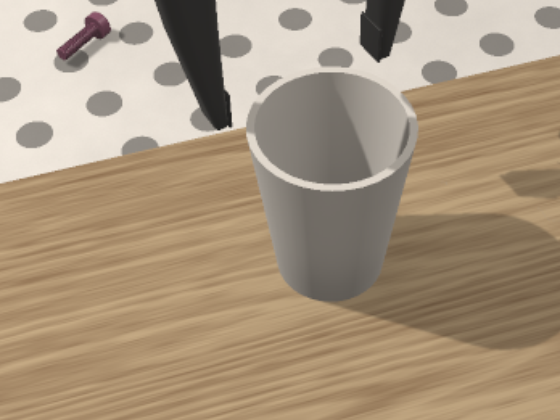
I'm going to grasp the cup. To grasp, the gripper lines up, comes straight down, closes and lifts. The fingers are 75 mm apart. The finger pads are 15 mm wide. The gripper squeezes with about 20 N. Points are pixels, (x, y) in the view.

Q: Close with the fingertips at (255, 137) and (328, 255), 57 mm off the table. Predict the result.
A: It's held firmly, and lifts cleanly.
